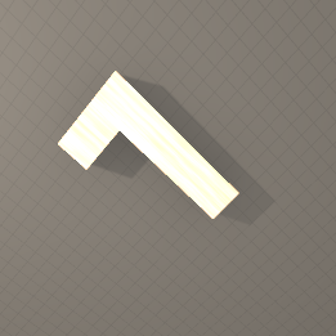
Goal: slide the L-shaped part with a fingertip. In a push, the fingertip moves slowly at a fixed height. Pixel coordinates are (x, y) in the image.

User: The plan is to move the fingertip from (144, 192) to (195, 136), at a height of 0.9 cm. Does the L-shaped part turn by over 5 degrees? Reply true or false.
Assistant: true
